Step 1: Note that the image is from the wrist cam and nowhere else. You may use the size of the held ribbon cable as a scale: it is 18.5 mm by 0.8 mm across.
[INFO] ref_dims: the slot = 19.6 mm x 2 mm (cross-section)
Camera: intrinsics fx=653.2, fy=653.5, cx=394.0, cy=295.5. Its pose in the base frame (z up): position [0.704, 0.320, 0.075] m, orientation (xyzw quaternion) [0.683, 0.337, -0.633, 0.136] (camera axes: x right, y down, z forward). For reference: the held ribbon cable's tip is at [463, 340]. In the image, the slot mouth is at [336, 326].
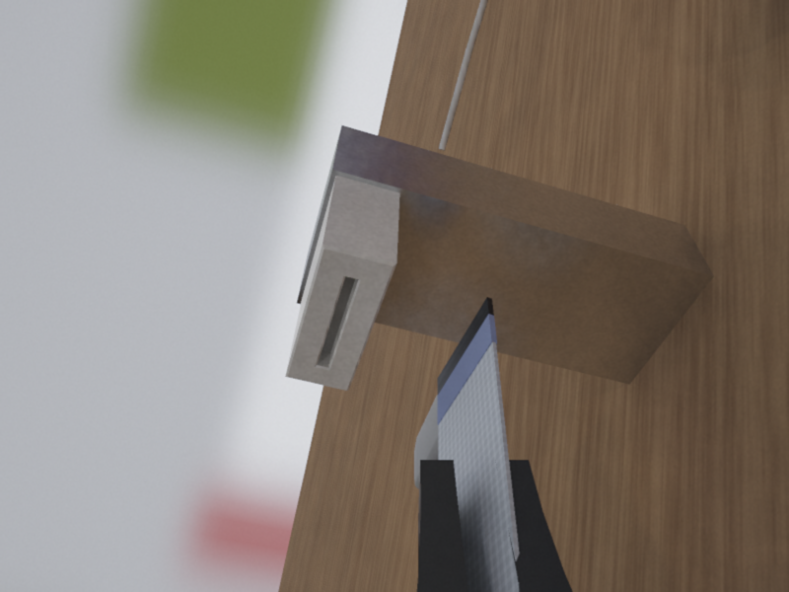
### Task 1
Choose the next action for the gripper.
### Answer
Swing the held ribbon cable's tail end 2° to the far side, pivoting on its leading end. Turn it 4° counterclockwise, as seen from its tail end. Shift the held ribbon cable 20 mm left and 1 mm to the near side. Then slide it straight in.
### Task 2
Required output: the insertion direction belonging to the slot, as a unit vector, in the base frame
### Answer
[-1.00, 0.00, 0.00]
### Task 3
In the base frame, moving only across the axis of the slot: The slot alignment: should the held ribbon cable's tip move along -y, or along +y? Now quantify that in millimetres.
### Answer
-y, 4 mm
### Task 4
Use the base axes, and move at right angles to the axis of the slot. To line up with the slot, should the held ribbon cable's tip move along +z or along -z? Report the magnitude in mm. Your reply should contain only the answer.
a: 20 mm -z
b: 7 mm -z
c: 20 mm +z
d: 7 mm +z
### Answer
c
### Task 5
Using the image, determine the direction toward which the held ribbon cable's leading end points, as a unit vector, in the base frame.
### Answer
[-1.00, -0.03, -0.03]
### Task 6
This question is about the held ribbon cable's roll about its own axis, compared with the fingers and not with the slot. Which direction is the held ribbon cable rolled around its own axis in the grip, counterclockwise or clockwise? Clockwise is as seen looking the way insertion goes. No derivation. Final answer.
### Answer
Clockwise
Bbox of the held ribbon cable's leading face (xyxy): [437, 296, 492, 380]
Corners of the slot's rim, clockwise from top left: [345, 277], [358, 280], [328, 369], [316, 366]
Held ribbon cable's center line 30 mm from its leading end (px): [471, 505]
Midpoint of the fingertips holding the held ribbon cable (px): [470, 489]
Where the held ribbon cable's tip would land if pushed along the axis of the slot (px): [462, 335]
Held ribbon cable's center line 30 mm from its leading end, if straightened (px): [476, 510]
